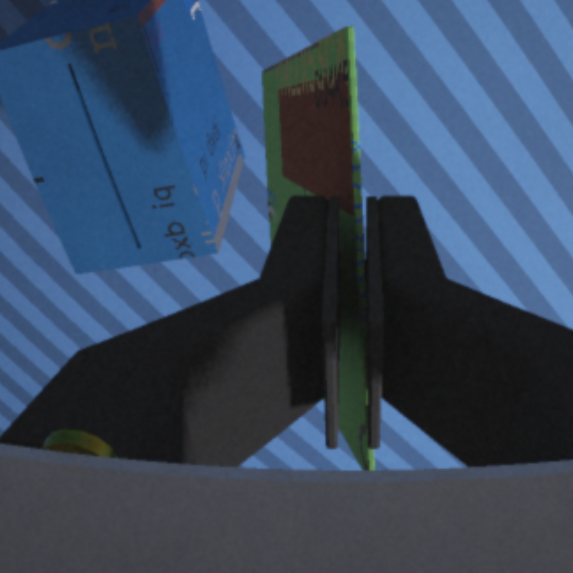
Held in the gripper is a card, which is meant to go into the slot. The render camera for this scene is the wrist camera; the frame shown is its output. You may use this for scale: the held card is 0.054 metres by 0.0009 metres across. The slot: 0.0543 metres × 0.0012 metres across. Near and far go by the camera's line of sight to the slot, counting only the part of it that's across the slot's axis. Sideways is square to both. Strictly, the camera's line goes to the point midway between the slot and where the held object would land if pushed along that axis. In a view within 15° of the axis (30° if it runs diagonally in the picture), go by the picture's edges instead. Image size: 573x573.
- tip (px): (269, 192)
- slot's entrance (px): (104, 161)
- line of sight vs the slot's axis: 33°
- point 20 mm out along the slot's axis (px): (80, 200)
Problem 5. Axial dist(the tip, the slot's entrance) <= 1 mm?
no
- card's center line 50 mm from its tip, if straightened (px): (241, 340)
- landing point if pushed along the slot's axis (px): (276, 154)
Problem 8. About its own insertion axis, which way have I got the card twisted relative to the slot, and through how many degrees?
Clockwise, through 13 degrees.
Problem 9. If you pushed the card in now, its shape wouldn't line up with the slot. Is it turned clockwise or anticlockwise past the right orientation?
It's turned clockwise past it.
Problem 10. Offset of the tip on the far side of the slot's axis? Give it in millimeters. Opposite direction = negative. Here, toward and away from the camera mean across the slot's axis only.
-21.6
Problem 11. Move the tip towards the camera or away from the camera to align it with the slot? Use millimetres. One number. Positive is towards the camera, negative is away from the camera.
-21.6
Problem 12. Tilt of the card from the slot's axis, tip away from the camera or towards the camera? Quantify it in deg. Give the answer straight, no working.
away, 27°
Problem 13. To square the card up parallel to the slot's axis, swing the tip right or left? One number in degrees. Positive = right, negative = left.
2
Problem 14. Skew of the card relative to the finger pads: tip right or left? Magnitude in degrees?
left, 13°
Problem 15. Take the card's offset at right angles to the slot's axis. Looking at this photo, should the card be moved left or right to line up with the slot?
It should be moved left.
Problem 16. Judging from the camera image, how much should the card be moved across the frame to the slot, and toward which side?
39.1 mm toward the left
